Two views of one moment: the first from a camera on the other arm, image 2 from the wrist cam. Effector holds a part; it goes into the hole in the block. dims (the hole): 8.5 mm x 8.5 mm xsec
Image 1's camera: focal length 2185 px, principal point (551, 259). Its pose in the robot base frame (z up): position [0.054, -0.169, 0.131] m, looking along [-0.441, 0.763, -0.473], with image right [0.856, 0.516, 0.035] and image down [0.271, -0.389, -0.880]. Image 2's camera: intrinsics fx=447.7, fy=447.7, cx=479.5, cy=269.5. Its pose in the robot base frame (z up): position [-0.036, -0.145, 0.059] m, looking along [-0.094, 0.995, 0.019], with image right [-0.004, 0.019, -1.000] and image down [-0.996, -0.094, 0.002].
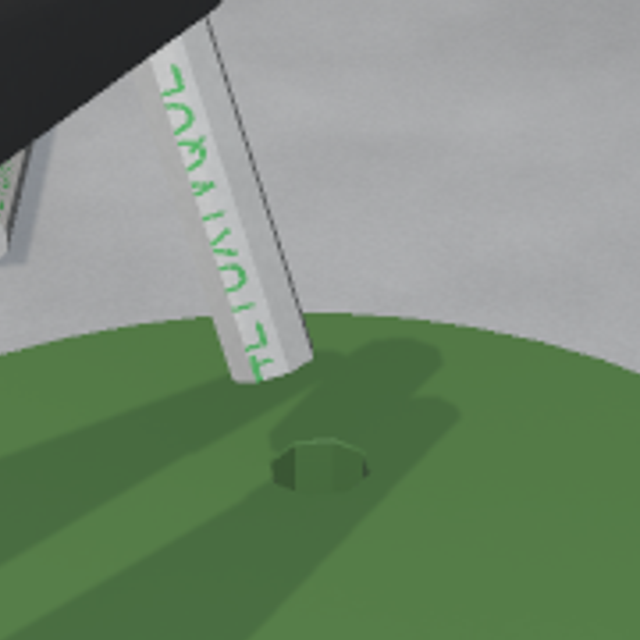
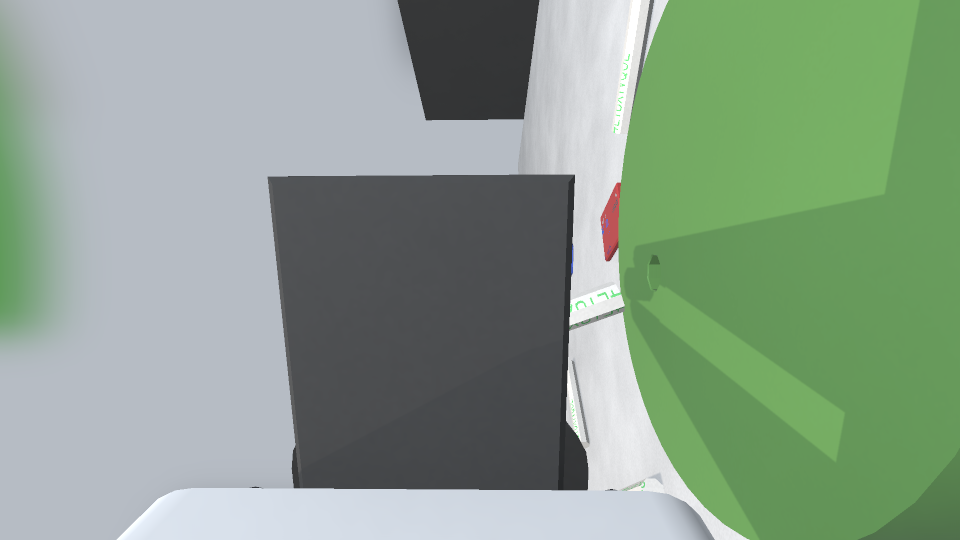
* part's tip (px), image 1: (273, 364)
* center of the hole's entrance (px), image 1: (319, 466)
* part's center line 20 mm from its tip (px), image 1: (207, 160)
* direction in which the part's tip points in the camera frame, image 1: [0.26, 0.92, 0.30]
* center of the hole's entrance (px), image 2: (653, 273)
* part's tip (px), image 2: (618, 296)
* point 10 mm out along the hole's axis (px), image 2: (613, 273)
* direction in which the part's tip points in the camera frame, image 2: [0.94, -0.34, -0.05]
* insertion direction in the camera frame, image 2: [1.00, 0.00, -0.02]
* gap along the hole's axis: 8 mm
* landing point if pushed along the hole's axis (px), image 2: (651, 296)
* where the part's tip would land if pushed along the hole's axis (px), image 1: (275, 440)
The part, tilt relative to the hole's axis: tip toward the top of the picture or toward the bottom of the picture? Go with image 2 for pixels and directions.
up
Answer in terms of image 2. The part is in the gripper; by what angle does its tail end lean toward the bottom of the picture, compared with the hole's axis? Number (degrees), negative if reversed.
19.7
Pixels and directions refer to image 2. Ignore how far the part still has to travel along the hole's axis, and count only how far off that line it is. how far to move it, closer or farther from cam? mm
closer, 2 mm
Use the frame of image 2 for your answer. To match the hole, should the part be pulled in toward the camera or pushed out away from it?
Pulled in
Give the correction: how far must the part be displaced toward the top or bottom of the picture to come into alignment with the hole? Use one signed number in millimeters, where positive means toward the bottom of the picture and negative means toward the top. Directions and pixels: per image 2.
-6 mm
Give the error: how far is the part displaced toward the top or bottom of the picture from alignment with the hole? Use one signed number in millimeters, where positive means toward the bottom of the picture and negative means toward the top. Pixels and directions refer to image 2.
+6 mm
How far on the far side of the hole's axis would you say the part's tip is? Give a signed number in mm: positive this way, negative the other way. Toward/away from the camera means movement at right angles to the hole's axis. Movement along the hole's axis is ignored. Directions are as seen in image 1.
5
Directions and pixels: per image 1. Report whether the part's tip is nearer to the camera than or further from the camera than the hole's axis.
further
